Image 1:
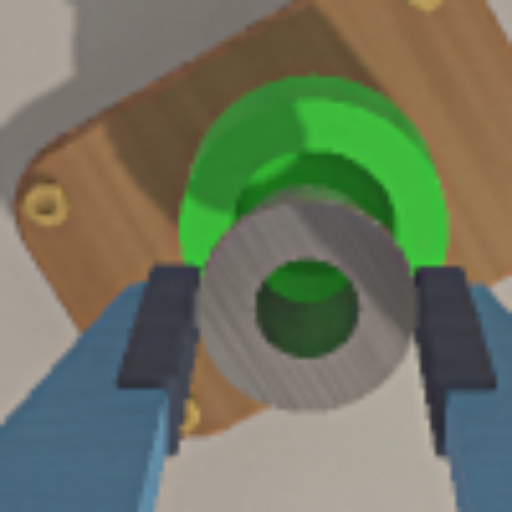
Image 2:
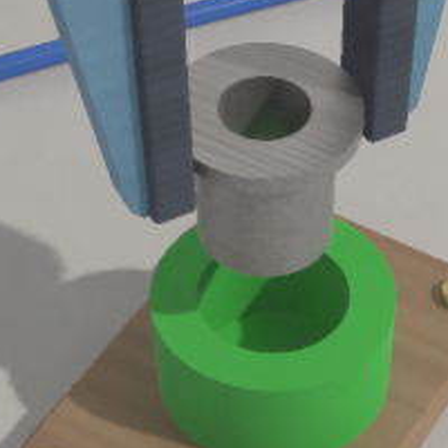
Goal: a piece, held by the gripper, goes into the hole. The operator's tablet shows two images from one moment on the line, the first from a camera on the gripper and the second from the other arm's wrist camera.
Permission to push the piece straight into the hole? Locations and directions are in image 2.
Yes. It's lined up and straight, so push it straight in.
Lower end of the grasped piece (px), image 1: (307, 257)
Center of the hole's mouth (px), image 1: (313, 232)
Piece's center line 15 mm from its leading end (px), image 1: (307, 302)
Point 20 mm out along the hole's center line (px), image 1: (314, 287)
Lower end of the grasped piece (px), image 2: (265, 226)
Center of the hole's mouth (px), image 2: (273, 293)
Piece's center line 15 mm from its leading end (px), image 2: (264, 123)
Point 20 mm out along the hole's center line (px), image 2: (272, 168)
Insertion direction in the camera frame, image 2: [-0.04, 0.57, 0.82]
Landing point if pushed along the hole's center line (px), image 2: (266, 293)
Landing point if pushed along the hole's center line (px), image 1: (307, 228)
